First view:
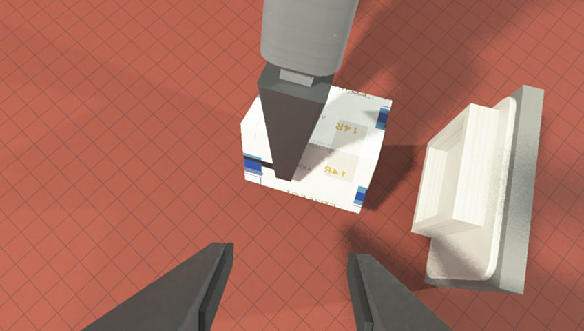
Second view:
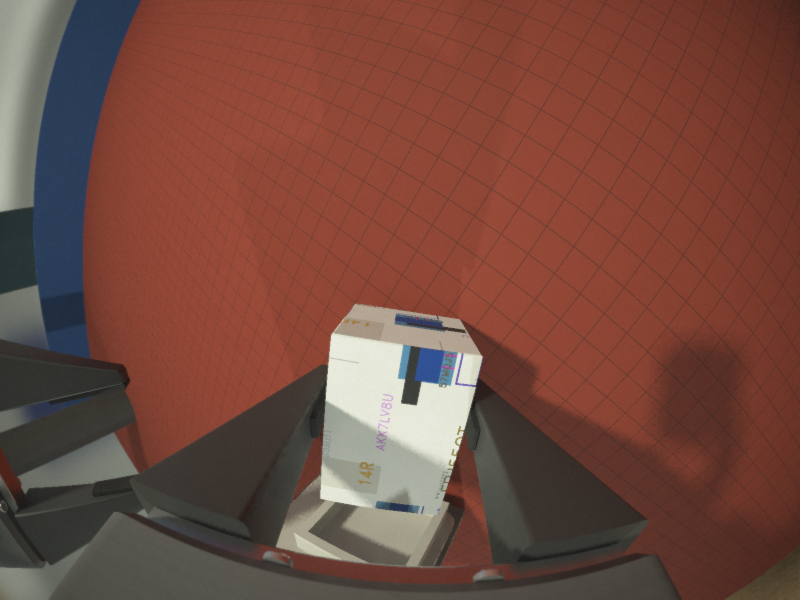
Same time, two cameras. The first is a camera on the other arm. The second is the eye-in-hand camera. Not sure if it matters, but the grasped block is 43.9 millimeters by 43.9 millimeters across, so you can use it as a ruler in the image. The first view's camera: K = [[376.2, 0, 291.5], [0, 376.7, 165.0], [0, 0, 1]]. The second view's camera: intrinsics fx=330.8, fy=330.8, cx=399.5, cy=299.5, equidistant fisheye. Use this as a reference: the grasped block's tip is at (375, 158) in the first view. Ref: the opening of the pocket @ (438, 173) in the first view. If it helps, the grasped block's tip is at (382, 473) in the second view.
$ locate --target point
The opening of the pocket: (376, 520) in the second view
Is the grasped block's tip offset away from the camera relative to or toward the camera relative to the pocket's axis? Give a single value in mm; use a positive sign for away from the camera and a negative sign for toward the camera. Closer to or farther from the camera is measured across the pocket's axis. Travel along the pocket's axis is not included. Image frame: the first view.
+3.0
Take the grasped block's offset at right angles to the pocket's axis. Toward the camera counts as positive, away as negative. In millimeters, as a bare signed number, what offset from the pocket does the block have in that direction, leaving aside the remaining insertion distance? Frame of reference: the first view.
-3.0
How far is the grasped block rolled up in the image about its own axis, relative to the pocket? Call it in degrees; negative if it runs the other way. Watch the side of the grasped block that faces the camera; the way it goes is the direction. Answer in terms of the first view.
+23.0
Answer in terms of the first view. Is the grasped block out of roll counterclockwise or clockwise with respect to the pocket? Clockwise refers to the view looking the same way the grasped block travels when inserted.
Counterclockwise
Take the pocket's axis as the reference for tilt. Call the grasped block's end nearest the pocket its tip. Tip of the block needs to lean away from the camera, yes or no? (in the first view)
Yes
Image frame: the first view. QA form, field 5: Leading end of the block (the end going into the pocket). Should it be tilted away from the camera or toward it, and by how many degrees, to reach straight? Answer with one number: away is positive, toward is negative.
6.1°
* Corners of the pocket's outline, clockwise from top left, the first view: (429, 147), (465, 115), (449, 209), (415, 223)
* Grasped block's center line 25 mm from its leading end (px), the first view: (329, 145)
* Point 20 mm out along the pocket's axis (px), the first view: (399, 163)
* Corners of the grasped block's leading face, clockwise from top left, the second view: (340, 436), (431, 449), (437, 515), (320, 499)
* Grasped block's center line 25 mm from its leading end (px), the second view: (391, 426)
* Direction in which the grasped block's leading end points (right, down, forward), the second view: [-0.15, 0.97, 0.19]
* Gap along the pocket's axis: 32.5 mm
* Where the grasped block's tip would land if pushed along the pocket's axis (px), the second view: (380, 517)
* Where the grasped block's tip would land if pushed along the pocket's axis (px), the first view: (436, 174)
